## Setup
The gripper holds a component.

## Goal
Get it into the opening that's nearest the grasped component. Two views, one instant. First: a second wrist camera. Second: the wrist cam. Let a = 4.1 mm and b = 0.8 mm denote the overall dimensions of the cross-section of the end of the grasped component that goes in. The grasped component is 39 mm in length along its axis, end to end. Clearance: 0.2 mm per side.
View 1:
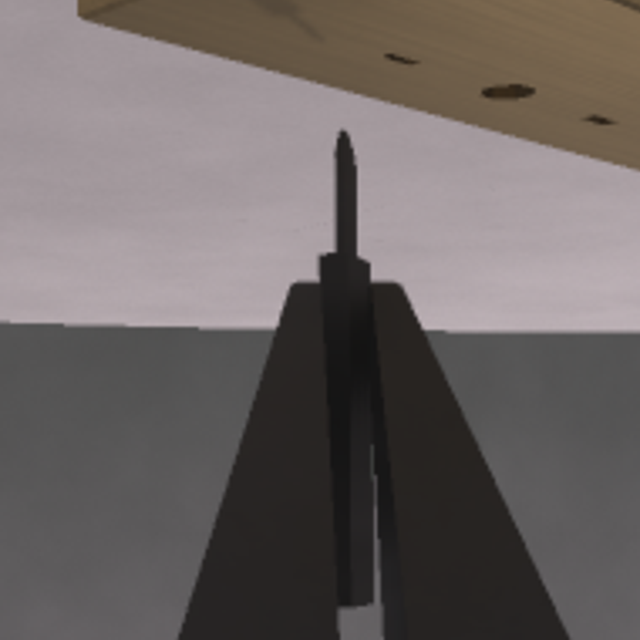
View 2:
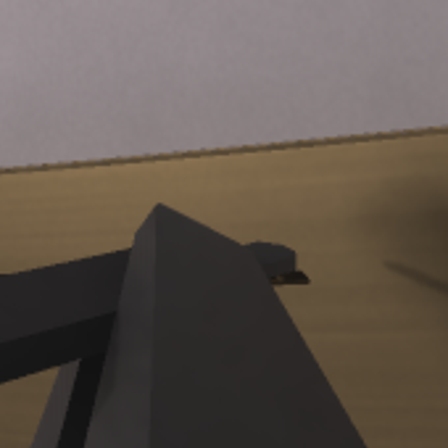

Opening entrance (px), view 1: [401, 59]
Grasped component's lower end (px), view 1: [343, 131]
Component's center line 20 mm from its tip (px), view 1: [346, 371]
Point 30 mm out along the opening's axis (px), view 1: [407, 415]
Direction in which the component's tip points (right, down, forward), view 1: [0.00, -0.97, 0.26]
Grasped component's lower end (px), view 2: [287, 249]
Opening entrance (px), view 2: [284, 277]
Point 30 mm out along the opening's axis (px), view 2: [41, 354]
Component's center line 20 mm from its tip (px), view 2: [126, 294]
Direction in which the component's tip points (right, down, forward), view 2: [0.60, -0.02, 0.80]
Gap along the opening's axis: 6.4 mm
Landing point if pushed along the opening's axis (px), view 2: [326, 238]
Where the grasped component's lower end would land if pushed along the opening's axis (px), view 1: [342, 57]
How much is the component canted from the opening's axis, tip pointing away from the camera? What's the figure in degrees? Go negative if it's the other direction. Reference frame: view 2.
0
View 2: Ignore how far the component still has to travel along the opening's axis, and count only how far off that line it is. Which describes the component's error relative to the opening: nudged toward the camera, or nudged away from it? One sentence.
It's nudged toward the camera.
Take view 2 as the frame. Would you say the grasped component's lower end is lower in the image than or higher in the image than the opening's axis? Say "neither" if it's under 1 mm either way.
Higher
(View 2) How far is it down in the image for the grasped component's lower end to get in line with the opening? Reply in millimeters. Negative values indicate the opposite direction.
2.0
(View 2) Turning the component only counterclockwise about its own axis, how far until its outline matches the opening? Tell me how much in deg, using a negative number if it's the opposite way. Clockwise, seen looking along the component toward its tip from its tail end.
25
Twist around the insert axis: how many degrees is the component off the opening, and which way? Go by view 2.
25°, clockwise
